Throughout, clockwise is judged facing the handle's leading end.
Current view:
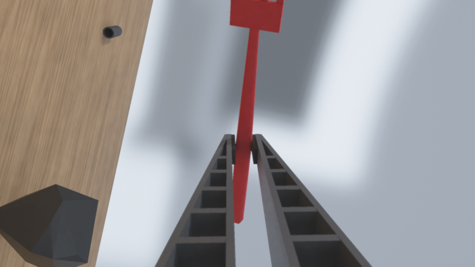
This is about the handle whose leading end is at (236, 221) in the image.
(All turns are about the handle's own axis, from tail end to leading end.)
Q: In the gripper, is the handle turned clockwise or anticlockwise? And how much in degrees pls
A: Anticlockwise, 17°

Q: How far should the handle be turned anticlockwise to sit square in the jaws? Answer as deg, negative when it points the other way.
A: -17
